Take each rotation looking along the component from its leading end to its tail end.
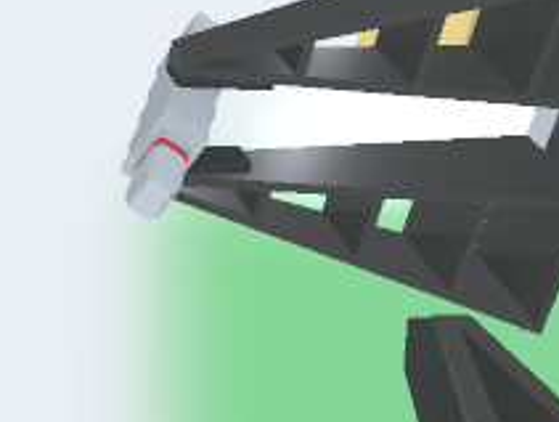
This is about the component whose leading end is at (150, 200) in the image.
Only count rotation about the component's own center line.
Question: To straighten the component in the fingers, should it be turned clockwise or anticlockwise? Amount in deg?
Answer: Anticlockwise, 21°
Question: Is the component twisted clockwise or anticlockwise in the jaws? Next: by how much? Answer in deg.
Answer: Clockwise, 21°
